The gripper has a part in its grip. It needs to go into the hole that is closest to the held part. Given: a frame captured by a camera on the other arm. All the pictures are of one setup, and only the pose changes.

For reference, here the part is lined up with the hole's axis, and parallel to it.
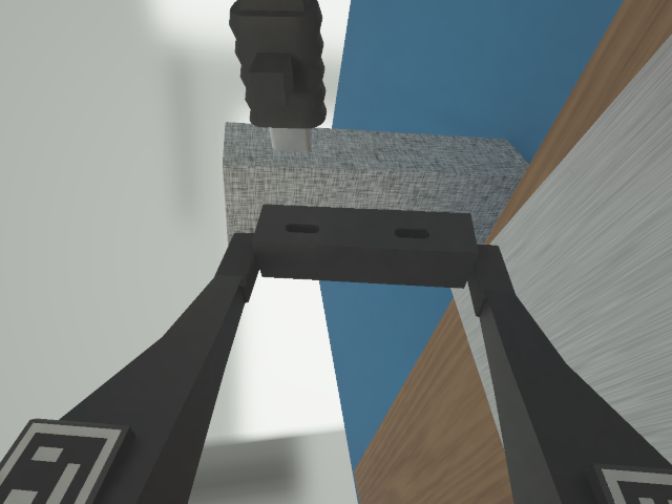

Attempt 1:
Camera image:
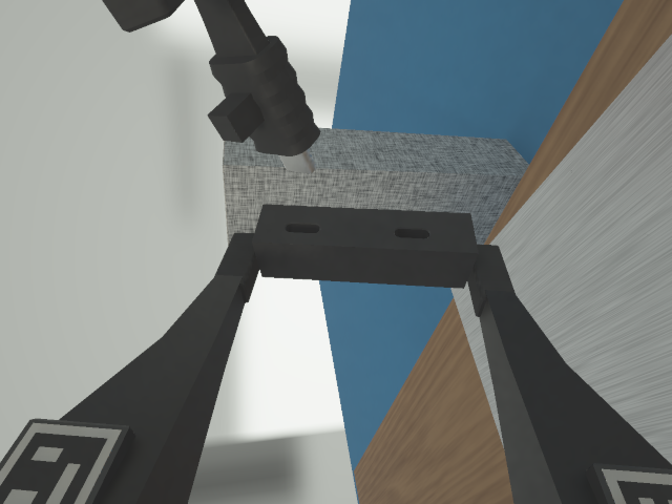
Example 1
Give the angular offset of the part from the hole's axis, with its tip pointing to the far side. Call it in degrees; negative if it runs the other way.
-3.5
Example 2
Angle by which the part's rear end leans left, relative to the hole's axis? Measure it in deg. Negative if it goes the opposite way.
17.1
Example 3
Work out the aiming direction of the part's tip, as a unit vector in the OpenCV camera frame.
[0.31, 0.61, 0.73]

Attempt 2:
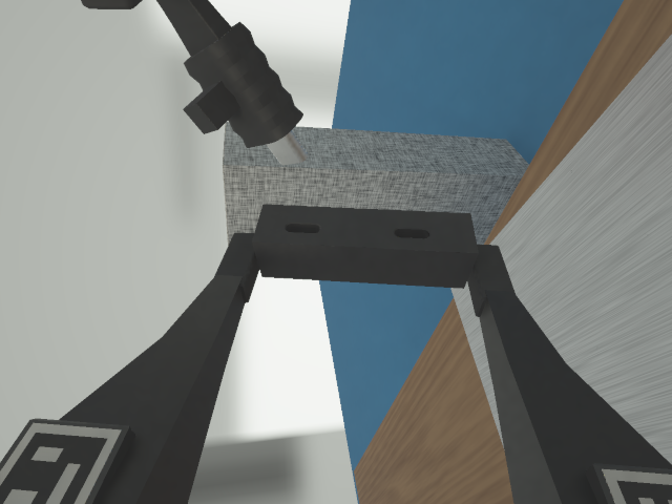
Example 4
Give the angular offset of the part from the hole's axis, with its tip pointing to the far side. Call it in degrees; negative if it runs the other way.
-13.4
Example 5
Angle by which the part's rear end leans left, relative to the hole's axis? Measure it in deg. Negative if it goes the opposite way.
27.3
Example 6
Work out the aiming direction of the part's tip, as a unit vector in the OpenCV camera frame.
[0.50, 0.65, 0.58]

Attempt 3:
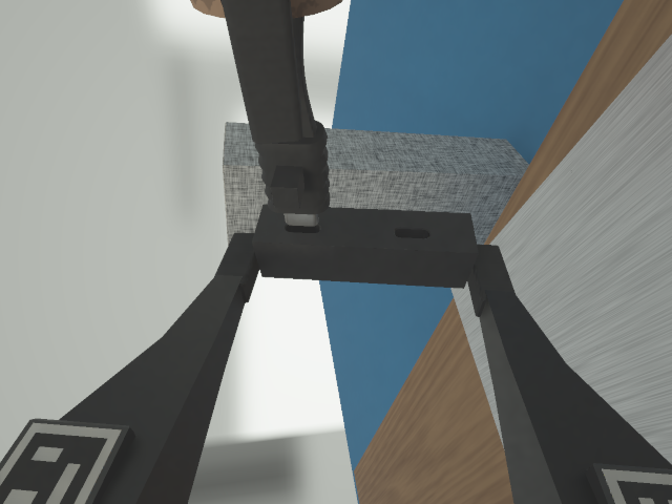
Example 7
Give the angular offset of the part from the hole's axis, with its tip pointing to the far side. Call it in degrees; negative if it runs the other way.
-0.2
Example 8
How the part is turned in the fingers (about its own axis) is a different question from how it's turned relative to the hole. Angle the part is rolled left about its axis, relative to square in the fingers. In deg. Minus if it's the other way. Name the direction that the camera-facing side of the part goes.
9.6
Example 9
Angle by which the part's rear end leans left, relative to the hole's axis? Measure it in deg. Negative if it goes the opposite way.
0.2
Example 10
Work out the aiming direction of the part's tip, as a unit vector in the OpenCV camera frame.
[0.02, 0.64, 0.77]

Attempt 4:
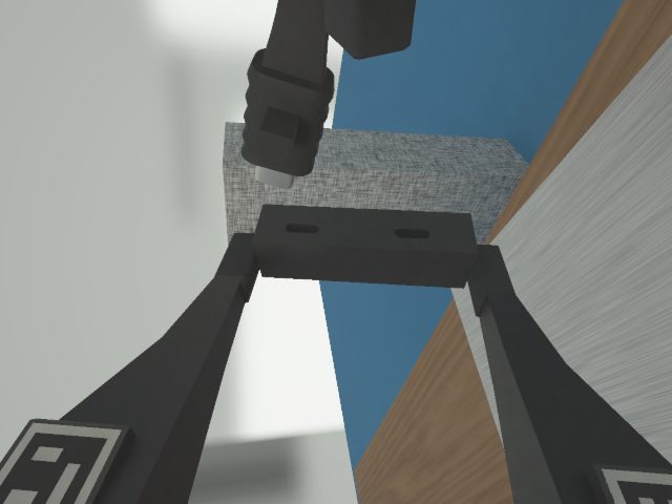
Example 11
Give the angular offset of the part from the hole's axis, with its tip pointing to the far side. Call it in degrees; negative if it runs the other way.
6.5
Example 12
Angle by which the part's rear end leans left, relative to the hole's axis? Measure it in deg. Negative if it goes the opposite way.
-15.0
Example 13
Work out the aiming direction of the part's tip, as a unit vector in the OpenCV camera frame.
[-0.26, 0.56, 0.78]

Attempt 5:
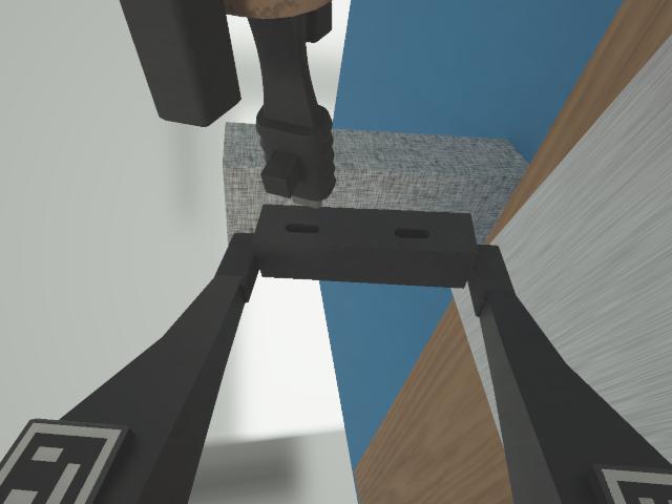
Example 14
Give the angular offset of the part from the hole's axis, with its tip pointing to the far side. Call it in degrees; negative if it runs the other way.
8.9
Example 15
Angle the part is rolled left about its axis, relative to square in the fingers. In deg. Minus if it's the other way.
-0.5
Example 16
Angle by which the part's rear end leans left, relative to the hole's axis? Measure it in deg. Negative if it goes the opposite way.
2.2
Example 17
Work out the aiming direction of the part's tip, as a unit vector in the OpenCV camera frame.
[0.03, 0.50, 0.86]
